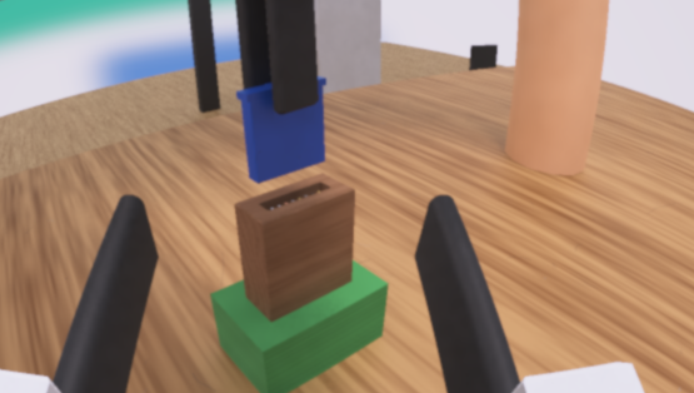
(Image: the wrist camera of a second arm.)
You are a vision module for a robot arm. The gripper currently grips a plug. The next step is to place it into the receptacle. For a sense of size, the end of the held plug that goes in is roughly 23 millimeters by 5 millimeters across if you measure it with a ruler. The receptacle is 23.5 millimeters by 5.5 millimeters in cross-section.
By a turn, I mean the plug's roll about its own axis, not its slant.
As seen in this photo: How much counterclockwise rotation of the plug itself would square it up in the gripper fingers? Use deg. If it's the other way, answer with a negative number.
+8

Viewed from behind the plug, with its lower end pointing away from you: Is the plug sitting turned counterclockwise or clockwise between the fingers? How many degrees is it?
8° clockwise
